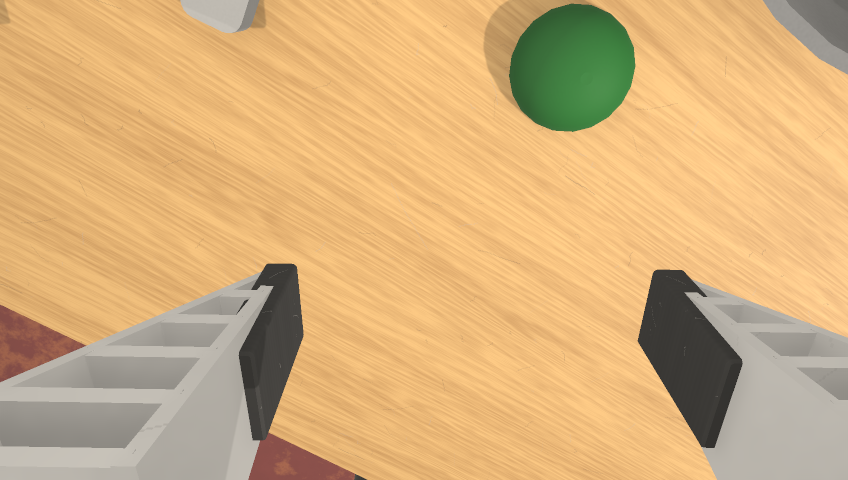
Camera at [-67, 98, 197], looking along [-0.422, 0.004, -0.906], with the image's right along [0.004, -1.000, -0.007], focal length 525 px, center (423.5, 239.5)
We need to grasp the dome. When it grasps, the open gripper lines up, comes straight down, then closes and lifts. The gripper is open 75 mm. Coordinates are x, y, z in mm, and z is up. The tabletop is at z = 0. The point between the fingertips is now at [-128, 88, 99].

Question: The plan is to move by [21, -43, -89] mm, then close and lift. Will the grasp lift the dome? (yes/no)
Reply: no
